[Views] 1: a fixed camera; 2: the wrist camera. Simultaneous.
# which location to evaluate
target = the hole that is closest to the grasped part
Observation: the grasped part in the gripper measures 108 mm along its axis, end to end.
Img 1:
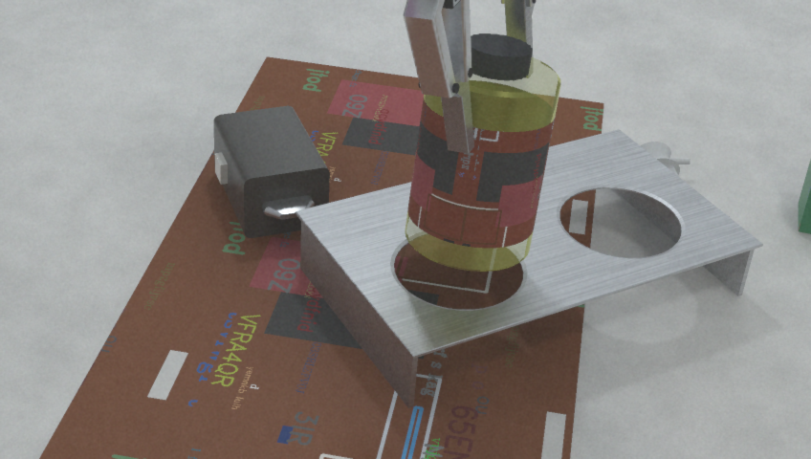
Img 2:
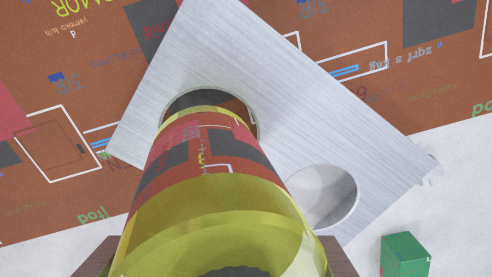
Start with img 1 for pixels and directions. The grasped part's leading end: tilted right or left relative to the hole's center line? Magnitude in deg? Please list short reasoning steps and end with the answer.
Leading end at [466, 242]
50 mm back along its center line: [481, 154]
If it were straight, that would be at [475, 160]
The difference has a component of 4.9 px right
At about 2.01 px/mm, that's 4.9 / 2.01 = 2.4 mm
Its back end leans asin(2.4 / 50) = 3° that way, so its leading end points left
Final answer: Left, 3°
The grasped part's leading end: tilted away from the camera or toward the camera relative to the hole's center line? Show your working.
Leading end at [466, 242]
50 mm back along its center line: [481, 154]
If it were straight, that would be at [475, 160]
The difference has a component of 7.8 px away from the camera
At about 1.06 px/mm, that's 7.8 / 1.06 = 7.4 mm
Its back end leans asin(7.4 / 50) = 9° that way, so its leading end points toward the camera
Final answer: Toward
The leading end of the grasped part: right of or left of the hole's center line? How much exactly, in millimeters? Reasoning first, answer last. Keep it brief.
Leading end at [466, 242], hole at [458, 267]
Gap along the axis ≈ 18.7 mm
Pushed straight in, it lands at [463, 270]
Its miss has a component of 5.1 px right
Scale that way ≈ 1.9 px/mm
Offset = 5.1 / 1.9 = 2.7 mm
Final answer: Right, 2.7 mm
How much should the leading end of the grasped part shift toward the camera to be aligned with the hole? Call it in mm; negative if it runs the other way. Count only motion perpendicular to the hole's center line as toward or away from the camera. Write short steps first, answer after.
Img 1: leading end at [466, 242], hole at [458, 267]
Img 2: leading end at [205, 153], hole at [209, 136]
Let g be the gap along the axis, d the offset away from img 1's camera, and s the offset to the right in img 1
s ≈ 2.7 mm
In img 1 it looks 13.4 mm out along the axis: 0.8 g + 0.6 d = 13.4
In img 2 it looks -0.7 mm across the axis (right is positive): 0.83 d + 0.55 s = -0.7
Solving: g = 18.7 mm, d = -2.6 mm
Final answer: -2.6
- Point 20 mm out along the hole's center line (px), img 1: [462, 236]
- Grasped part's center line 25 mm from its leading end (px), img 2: [208, 173]
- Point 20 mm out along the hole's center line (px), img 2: [207, 149]
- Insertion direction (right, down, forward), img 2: [-0.06, -0.41, 0.91]
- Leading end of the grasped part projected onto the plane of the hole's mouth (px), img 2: [207, 140]
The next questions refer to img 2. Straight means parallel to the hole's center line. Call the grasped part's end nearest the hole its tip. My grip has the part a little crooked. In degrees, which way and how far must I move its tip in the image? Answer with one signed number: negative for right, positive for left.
-9°
